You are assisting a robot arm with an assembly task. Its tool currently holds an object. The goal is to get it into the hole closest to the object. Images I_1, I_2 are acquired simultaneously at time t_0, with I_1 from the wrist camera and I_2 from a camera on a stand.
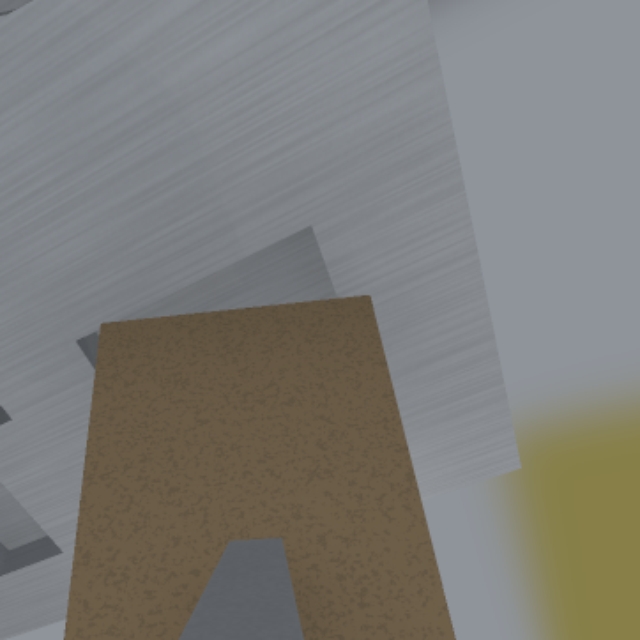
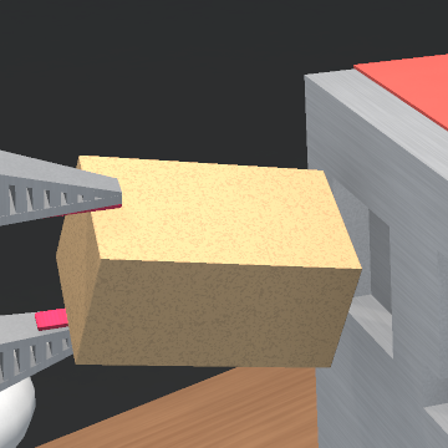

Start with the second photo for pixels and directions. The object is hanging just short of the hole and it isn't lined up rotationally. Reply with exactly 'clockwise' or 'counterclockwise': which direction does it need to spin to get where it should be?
counterclockwise

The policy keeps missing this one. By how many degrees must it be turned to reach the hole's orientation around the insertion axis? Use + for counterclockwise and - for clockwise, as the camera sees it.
20°

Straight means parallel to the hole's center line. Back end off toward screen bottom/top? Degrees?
Toward screen top, 11°

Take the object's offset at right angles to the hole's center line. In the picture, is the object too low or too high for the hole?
It's too high in the picture.

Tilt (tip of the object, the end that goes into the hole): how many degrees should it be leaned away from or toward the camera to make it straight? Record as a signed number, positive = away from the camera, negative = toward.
-4°

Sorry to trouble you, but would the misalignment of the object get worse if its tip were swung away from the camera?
Yes

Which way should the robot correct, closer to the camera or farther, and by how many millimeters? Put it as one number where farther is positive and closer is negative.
-3.4 mm

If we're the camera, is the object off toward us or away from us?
away from us

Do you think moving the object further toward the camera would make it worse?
No
